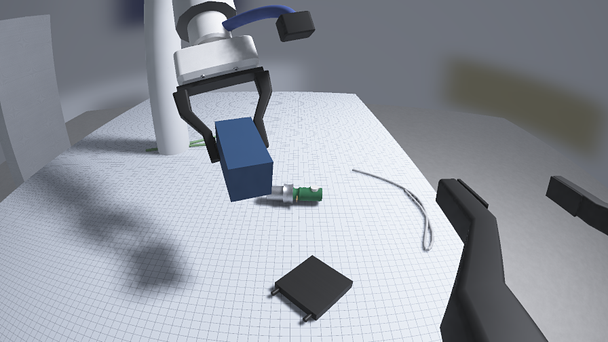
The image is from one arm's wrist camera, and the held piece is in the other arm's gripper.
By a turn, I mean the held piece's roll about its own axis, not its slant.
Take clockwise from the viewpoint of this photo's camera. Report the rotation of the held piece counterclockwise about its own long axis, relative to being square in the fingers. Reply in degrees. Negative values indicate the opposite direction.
-8
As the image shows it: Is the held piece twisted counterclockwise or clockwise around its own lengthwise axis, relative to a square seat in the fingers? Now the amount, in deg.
clockwise, 8°
